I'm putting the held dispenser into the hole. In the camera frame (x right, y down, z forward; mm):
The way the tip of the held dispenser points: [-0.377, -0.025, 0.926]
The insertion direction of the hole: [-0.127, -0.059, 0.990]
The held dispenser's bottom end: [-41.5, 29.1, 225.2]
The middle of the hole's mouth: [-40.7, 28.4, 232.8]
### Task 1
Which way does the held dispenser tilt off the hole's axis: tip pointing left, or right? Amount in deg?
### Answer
Left, 15°
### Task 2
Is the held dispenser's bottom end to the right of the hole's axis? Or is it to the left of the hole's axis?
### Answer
Left
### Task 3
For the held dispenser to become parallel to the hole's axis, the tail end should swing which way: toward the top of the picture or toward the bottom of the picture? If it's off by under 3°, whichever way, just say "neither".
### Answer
neither
